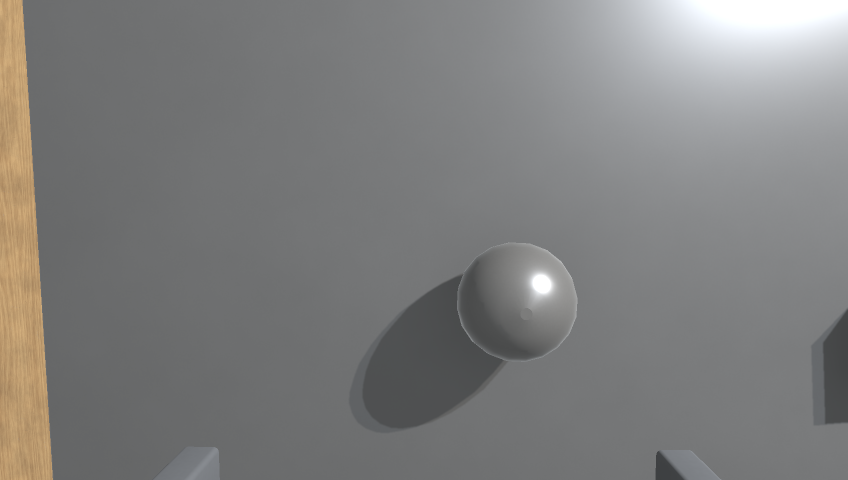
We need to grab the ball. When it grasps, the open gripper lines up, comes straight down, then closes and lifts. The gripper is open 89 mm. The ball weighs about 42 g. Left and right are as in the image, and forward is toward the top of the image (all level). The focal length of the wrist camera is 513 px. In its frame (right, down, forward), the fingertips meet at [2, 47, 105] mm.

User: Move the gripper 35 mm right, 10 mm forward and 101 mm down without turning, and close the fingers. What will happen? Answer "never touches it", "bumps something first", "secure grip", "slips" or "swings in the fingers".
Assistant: slips
